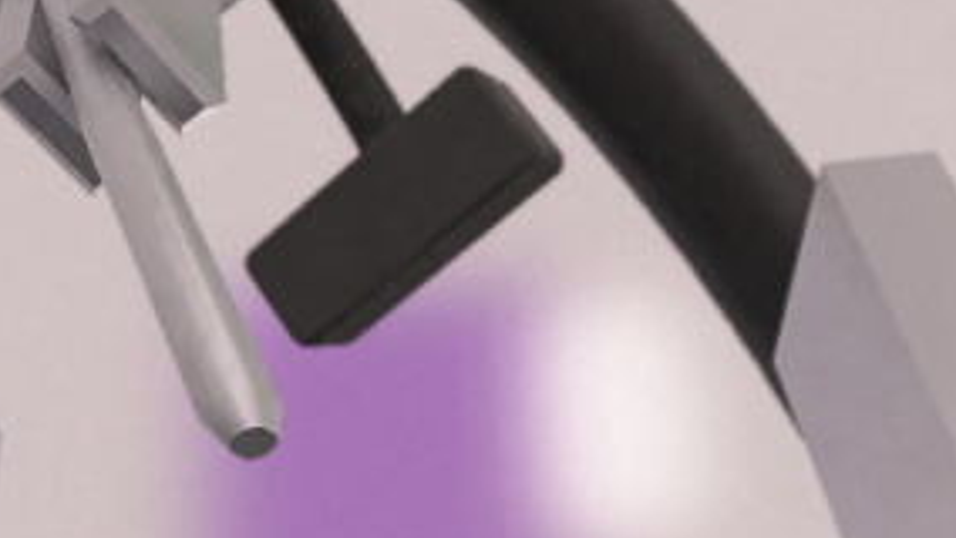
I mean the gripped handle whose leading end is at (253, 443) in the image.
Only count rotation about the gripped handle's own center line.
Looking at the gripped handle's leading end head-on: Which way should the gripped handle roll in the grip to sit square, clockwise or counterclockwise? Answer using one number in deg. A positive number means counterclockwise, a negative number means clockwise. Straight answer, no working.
0
